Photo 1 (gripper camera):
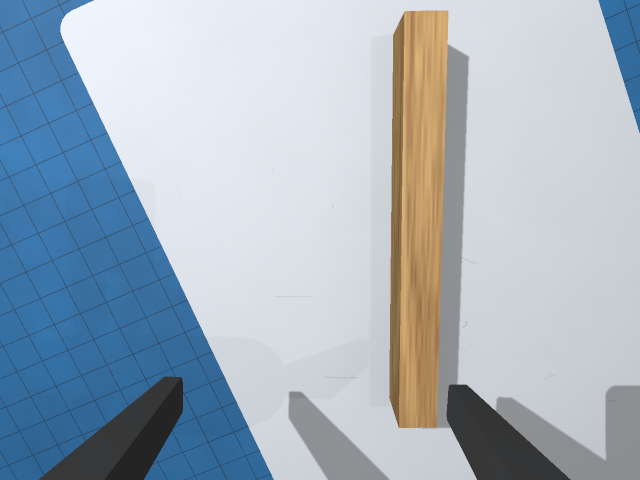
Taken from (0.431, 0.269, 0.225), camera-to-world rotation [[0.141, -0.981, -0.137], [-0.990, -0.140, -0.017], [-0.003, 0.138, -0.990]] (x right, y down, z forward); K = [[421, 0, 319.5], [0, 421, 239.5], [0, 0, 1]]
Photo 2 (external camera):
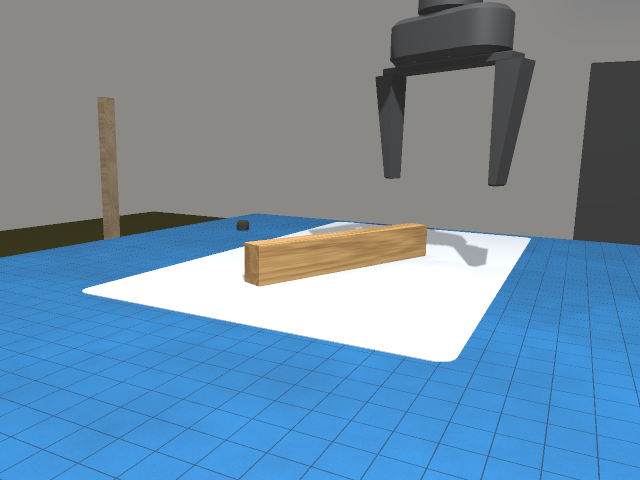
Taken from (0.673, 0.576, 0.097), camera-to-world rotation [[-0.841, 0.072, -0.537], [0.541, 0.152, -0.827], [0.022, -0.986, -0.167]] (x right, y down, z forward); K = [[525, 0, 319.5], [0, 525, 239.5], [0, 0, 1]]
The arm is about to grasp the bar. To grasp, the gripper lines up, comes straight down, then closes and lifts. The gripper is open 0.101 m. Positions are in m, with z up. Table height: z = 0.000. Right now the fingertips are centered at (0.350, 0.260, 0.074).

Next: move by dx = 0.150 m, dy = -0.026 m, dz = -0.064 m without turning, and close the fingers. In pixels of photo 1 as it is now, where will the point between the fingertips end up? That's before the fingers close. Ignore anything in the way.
(414, 48)

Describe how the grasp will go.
It's held firmly, and lifts cleanly.

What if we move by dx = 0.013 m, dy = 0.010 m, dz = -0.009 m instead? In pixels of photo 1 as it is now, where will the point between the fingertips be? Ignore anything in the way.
(295, 351)

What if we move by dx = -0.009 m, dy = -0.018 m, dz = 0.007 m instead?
(359, 435)
